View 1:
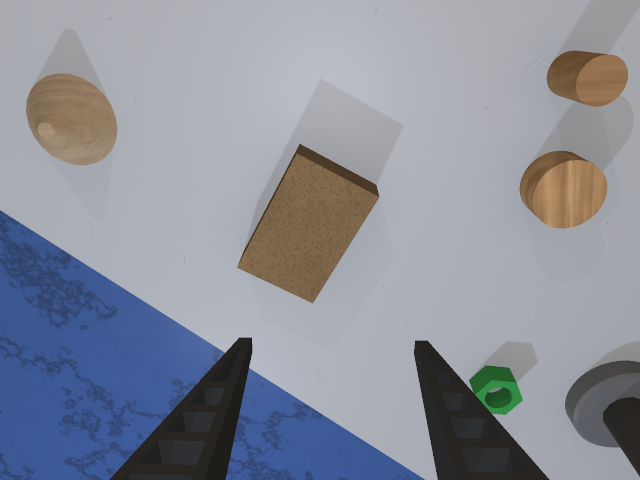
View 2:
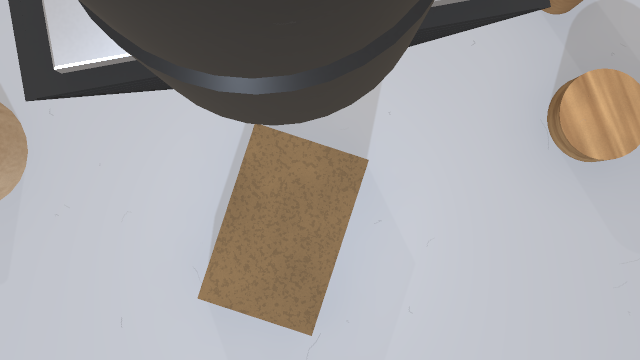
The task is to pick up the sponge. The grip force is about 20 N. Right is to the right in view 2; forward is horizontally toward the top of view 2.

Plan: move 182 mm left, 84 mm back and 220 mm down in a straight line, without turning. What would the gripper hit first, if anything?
Nothing
